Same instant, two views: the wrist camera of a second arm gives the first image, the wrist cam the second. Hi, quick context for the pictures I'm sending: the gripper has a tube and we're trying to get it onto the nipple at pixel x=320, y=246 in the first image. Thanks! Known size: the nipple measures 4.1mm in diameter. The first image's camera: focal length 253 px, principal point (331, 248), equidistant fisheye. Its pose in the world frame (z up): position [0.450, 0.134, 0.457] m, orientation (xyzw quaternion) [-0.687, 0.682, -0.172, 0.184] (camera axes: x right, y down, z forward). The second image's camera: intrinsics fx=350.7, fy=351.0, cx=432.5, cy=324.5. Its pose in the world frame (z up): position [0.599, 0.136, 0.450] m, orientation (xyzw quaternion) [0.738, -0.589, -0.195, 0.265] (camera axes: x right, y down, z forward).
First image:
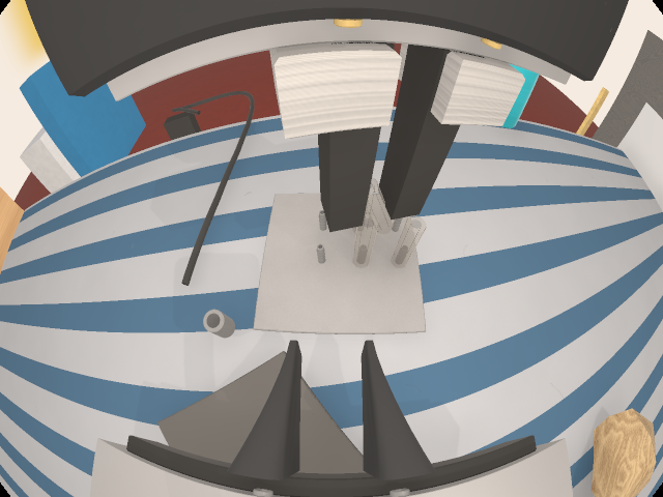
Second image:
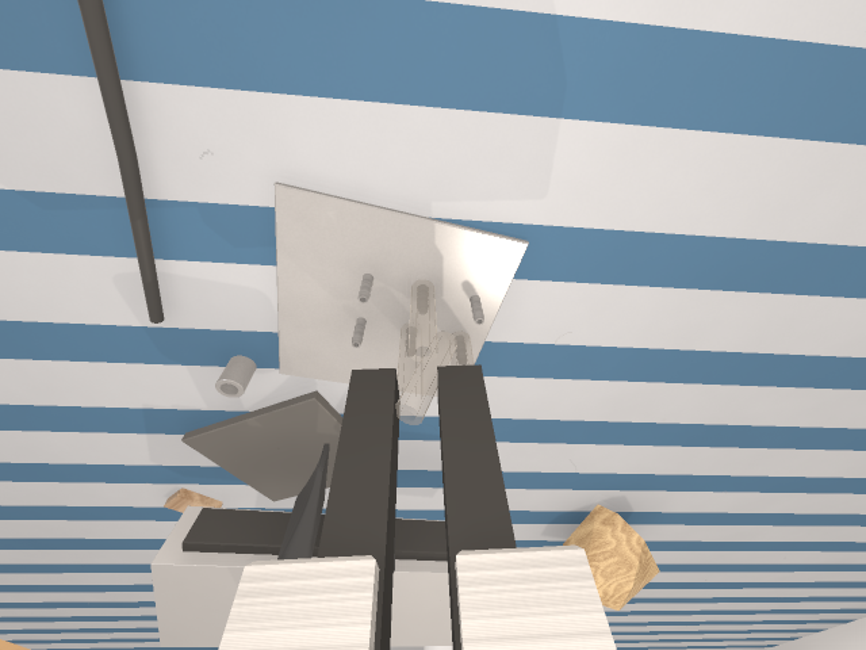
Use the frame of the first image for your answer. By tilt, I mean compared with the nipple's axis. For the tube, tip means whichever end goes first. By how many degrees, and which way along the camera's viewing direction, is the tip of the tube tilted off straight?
8° away from the camera

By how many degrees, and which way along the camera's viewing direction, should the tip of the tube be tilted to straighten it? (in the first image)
8° toward the camera
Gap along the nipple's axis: 2.0 mm
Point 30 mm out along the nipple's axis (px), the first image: (316, 207)

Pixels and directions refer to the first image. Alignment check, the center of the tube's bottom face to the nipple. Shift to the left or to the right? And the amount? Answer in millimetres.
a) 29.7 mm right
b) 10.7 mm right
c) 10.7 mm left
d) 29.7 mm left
d

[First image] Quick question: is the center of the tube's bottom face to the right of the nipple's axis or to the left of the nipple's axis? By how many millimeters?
29.7 mm right
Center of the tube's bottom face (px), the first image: (384, 226)
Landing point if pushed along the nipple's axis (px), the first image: (383, 228)
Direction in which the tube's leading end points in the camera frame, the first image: [0.37, 0.37, 0.85]
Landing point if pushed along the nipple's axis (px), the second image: (445, 337)

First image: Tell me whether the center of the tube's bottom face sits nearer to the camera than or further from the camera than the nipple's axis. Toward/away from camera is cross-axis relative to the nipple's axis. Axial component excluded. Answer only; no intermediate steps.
Further

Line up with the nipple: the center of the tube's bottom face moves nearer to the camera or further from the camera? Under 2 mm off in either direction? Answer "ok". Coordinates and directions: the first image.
Nearer
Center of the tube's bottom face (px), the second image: (446, 340)
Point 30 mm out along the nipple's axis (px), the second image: (341, 411)
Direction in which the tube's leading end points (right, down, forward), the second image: [0.35, -0.59, 0.73]
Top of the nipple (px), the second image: (356, 345)

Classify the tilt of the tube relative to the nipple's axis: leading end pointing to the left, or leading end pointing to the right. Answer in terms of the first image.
Right

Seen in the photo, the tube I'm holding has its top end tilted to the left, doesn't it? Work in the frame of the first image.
Yes
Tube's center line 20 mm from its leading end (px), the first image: (375, 205)

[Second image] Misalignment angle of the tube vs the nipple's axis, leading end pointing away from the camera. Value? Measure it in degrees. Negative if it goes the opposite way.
-3

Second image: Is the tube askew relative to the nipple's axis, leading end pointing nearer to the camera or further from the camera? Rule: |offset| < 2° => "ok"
Nearer
